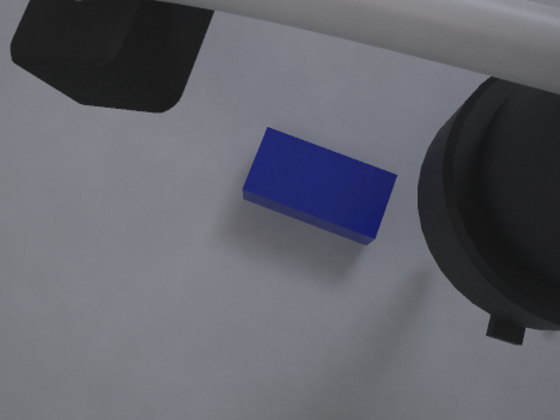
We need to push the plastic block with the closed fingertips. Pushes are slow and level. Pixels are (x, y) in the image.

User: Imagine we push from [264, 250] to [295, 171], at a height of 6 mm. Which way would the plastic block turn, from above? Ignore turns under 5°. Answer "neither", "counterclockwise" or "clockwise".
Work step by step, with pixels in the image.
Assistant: In the image, it goes mostly up.
The center of mass is at [317, 187].
The push's line passes left of the center of mass.
Pushing up, left of the center of mass, turns it clockwise.
Answer: clockwise
